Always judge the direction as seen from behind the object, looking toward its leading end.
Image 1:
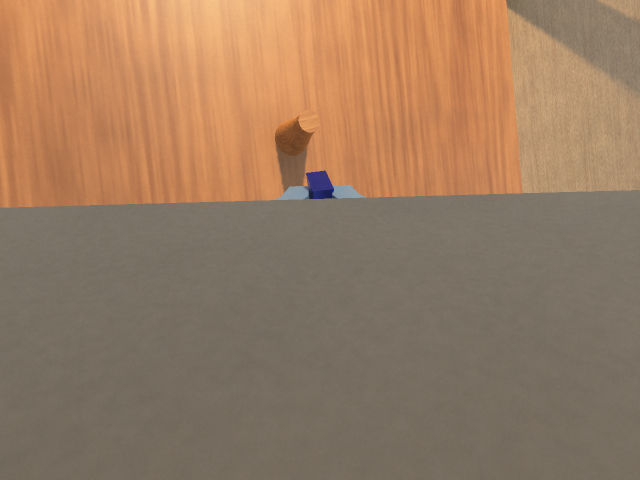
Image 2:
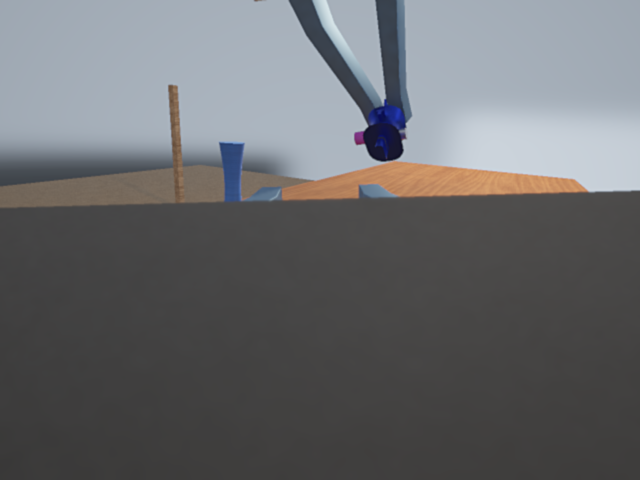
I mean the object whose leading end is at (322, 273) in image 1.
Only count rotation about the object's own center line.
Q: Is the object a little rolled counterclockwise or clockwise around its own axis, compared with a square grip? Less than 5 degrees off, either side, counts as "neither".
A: counterclockwise

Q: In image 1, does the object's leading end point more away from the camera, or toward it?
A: away
